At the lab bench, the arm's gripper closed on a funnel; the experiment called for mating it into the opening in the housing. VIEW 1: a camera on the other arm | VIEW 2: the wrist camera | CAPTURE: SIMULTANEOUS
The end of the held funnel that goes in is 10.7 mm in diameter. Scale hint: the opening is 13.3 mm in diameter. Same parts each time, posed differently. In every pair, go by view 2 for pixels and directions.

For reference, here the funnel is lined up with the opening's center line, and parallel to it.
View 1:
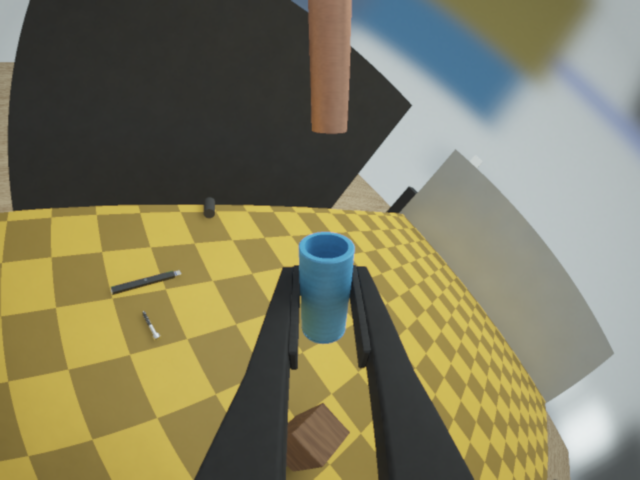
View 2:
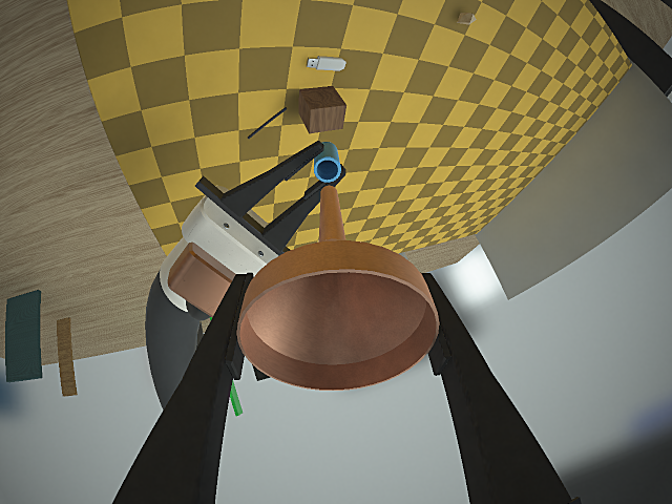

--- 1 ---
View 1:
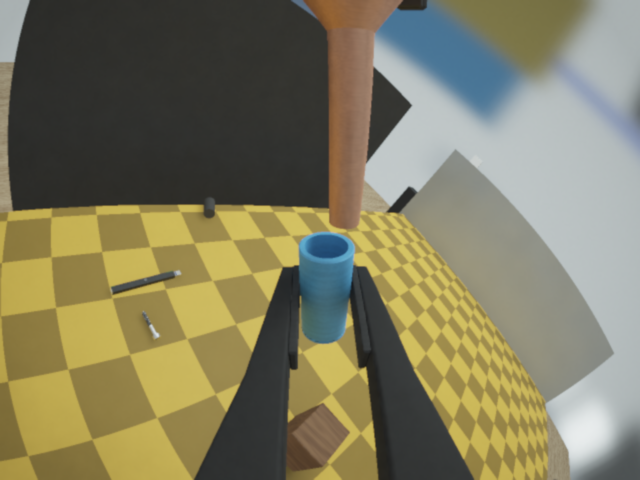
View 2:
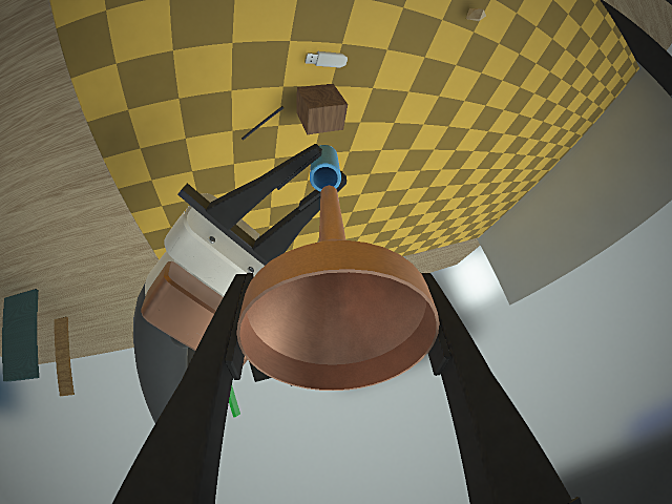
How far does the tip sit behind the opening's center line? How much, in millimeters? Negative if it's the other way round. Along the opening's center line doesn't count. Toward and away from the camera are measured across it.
4.6
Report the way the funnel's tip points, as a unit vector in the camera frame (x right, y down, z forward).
[-0.02, -0.63, 0.78]
